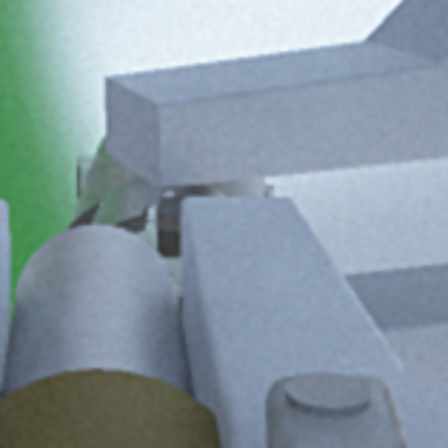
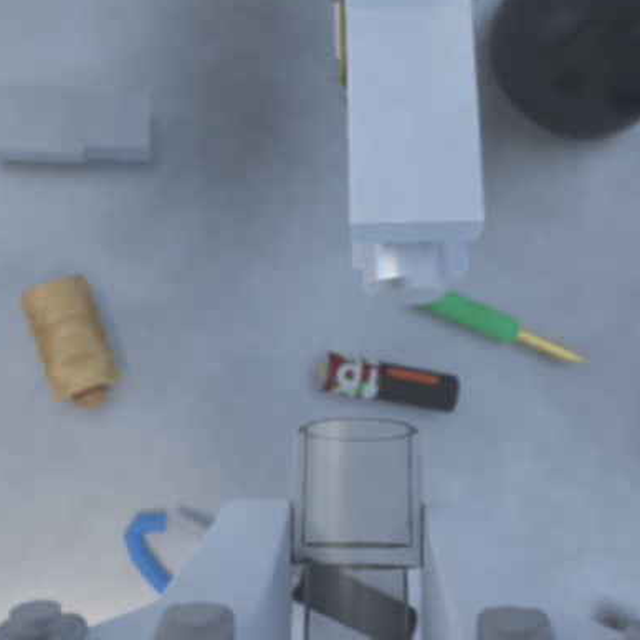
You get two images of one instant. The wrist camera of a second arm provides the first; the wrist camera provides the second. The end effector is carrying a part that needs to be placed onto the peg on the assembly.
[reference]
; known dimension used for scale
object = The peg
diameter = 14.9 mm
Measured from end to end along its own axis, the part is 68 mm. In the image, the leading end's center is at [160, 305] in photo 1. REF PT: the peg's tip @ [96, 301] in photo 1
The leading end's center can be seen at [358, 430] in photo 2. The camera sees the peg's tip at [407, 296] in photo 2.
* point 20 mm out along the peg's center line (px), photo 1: [95, 232]
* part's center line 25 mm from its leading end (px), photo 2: [356, 607]
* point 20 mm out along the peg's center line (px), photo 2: [412, 416]
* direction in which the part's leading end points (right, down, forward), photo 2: [0.01, -0.92, 0.39]
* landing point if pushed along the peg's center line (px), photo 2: [355, 287]
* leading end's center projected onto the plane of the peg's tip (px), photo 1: [172, 396]

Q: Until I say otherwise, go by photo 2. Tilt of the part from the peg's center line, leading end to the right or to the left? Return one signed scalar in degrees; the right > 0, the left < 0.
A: +2

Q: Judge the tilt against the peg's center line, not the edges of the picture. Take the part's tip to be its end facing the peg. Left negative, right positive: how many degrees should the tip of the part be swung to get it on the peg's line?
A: -2°

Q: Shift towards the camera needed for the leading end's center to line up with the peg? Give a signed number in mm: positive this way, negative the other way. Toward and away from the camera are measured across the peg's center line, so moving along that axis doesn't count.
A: -7

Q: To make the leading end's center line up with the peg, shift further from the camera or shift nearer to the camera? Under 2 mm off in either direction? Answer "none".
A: further

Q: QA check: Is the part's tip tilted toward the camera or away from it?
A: The tip is tilted 5° away from the camera.

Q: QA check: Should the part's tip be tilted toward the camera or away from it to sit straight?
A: The tip should be tilted 5° toward the camera.

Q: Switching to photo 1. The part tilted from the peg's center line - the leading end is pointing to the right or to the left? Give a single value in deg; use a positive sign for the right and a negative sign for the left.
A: -5

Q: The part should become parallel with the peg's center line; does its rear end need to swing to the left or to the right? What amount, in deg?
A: left, 5°

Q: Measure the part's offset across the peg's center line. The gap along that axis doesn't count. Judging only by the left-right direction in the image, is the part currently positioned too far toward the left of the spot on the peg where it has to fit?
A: No

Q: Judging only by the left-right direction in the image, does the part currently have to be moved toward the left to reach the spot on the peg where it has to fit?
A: Yes

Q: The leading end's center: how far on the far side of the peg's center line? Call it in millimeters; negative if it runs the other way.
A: +9
